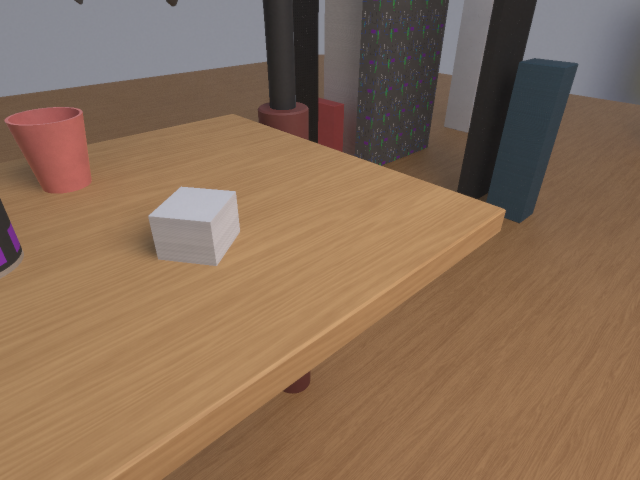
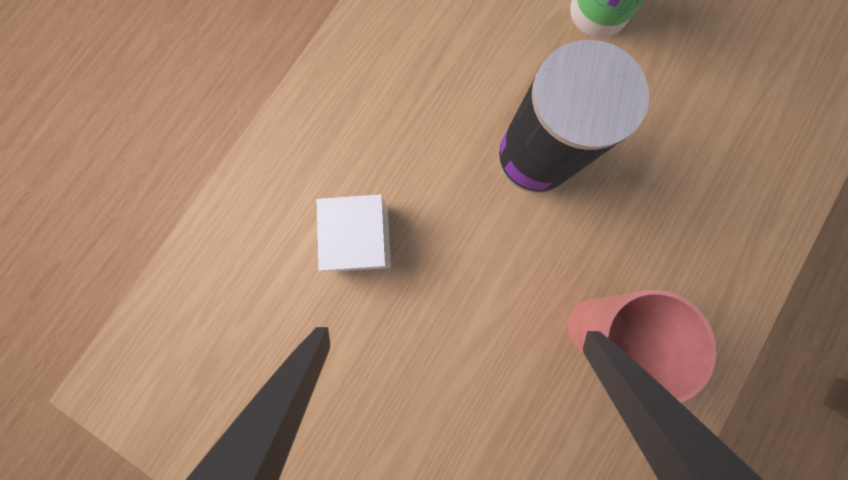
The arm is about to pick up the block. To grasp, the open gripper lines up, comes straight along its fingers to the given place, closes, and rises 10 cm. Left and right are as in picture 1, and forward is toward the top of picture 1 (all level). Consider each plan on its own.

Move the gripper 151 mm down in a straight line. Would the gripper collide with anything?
No.

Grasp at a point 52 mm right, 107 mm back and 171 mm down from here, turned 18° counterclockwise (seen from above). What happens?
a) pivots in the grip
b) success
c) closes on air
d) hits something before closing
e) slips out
b

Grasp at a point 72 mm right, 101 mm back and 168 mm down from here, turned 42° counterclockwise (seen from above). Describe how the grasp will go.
It slips out as the fingers close.

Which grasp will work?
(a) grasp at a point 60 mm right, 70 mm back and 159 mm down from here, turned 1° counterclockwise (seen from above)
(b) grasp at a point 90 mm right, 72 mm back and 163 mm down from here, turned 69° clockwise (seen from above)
(a)

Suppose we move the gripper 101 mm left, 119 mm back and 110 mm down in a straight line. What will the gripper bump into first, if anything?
The can

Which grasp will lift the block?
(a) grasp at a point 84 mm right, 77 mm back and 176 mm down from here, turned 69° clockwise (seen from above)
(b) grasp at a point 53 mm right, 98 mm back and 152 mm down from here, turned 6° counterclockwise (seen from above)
(b)

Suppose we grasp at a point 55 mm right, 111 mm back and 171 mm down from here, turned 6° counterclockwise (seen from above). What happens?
It's held firmly, and lifts cleanly.

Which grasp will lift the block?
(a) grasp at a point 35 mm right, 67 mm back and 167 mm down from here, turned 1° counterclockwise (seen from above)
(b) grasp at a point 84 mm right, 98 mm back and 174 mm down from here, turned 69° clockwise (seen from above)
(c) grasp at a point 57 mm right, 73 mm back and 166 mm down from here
(c)

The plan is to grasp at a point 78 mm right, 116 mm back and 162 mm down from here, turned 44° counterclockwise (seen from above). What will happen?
It slips out as the fingers close.

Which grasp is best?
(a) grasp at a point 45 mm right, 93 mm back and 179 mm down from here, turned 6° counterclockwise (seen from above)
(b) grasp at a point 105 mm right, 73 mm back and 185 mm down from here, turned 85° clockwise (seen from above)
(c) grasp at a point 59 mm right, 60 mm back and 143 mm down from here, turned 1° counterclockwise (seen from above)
(a)

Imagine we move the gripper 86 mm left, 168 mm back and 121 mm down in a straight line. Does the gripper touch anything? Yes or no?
Yes

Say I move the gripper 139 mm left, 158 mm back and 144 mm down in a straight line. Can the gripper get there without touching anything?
No.
